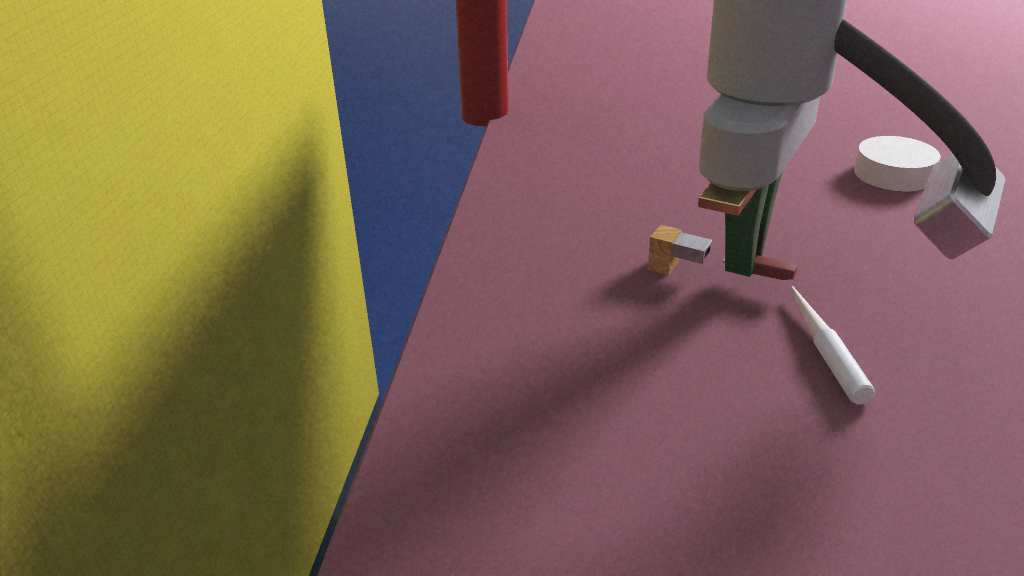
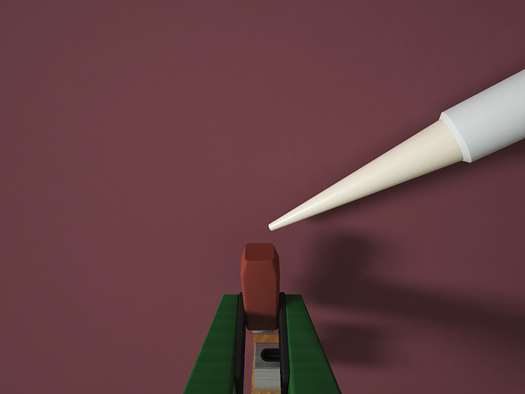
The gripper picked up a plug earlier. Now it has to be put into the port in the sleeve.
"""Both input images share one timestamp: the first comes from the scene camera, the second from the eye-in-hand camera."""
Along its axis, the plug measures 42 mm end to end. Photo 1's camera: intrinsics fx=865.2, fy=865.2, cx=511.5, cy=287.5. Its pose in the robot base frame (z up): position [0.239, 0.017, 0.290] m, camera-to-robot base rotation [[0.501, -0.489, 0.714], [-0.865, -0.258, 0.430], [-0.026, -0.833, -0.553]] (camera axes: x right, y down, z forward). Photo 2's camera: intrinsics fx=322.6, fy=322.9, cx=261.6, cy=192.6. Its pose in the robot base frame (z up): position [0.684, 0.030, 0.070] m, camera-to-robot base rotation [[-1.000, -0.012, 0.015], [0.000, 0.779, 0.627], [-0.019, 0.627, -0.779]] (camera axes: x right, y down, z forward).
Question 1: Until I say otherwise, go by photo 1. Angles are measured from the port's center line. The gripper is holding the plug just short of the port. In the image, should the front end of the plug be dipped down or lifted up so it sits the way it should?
up

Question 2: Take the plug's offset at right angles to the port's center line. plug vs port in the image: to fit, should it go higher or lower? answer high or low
high

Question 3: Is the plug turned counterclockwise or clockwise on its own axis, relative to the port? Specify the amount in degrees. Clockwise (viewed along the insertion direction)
Counterclockwise, 1 degree

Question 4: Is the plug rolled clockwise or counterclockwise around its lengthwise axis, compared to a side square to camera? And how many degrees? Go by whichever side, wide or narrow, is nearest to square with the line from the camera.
Unclear from this view: somewhere between 3 degrees counterclockwise and 37 degrees counterclockwise. A closer look or another angle would help.

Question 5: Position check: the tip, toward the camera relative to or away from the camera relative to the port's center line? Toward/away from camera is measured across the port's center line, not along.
Away
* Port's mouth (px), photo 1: (707, 252)
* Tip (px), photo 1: (724, 258)
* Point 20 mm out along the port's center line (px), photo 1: (740, 260)
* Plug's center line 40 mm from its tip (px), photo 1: (791, 272)
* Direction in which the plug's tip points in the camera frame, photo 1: [-0.87, -0.22, 0.43]
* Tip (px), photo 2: (263, 329)
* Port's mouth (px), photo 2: (275, 355)
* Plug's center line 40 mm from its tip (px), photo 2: (259, 256)
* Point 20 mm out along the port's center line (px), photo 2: (277, 325)
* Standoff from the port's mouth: 9 mm
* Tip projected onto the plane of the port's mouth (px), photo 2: (263, 343)
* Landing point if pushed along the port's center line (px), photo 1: (709, 254)

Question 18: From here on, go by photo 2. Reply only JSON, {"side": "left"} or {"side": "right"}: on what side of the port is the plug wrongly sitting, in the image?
{"side": "left"}
